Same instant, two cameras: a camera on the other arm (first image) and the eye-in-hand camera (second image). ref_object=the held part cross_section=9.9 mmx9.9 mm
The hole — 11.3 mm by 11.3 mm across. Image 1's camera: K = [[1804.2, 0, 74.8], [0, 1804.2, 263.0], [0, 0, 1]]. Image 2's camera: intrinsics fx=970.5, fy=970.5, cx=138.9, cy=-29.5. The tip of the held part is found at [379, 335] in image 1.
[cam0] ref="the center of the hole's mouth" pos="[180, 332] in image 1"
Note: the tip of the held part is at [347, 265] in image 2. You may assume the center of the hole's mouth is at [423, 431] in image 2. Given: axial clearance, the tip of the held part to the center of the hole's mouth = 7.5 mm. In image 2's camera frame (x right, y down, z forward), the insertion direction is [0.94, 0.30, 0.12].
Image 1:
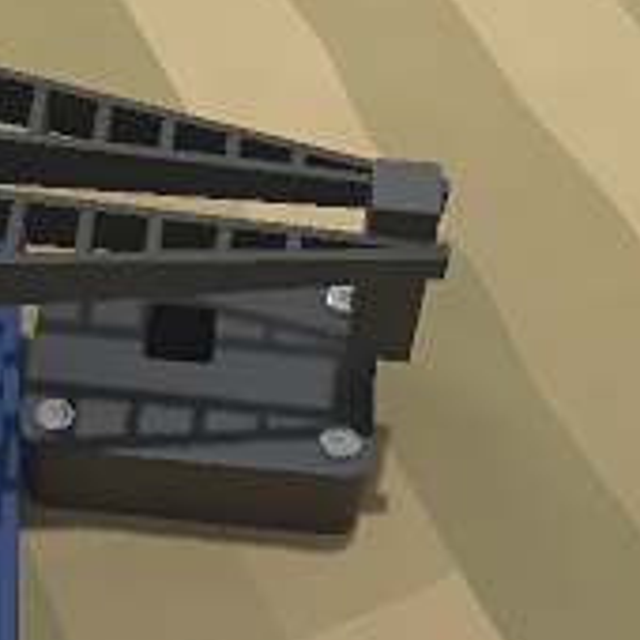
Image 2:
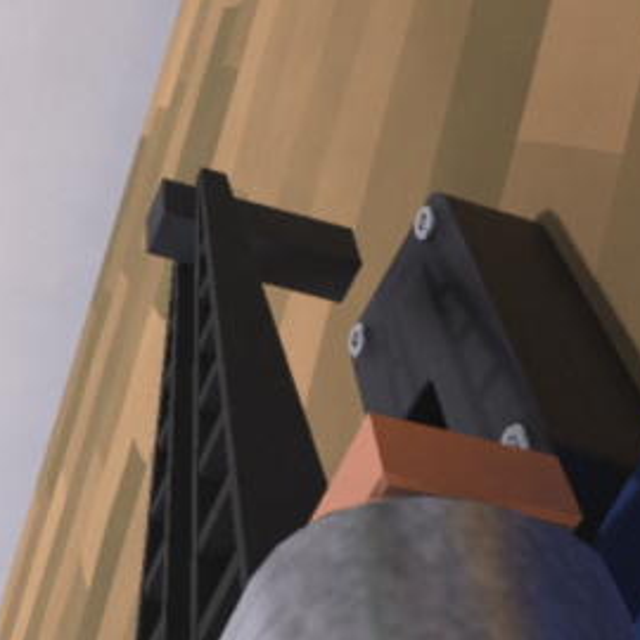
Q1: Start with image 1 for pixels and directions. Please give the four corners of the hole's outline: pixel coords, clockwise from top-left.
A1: [149, 301], [216, 307], [211, 363], [143, 356]
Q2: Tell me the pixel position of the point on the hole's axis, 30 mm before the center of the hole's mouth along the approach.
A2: [187, 220]
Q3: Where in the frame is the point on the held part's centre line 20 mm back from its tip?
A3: [393, 258]
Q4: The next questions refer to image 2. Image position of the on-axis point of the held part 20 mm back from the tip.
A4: [244, 238]
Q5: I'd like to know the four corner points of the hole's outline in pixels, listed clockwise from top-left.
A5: [429, 376], [449, 436], [416, 487], [399, 425]
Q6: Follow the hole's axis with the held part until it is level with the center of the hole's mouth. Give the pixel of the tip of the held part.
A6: [384, 276]
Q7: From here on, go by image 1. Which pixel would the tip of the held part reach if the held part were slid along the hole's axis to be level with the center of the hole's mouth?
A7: [373, 361]
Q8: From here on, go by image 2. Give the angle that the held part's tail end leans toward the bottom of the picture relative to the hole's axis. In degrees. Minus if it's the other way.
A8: 1
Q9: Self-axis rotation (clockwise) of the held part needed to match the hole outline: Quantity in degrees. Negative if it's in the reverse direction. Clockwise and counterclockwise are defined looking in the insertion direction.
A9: 0
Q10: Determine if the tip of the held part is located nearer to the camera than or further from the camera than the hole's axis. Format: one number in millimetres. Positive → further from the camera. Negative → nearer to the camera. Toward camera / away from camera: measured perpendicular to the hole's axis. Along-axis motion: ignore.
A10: 23.2
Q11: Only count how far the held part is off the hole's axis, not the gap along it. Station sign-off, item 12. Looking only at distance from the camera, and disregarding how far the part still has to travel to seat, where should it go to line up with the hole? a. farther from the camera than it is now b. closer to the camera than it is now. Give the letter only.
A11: b
